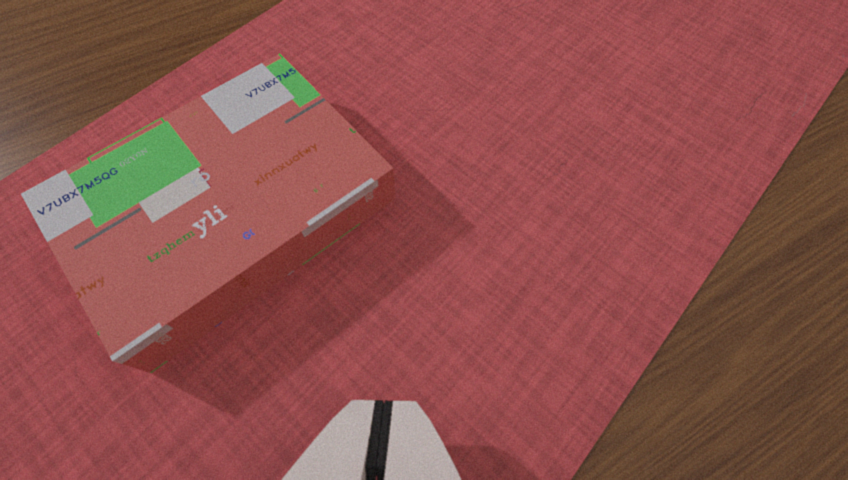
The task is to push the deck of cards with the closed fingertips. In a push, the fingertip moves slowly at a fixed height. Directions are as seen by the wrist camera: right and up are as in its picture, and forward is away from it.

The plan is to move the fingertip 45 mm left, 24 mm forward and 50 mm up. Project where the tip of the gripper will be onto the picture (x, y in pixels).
(254, 225)

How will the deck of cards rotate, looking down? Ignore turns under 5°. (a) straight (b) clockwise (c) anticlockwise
a
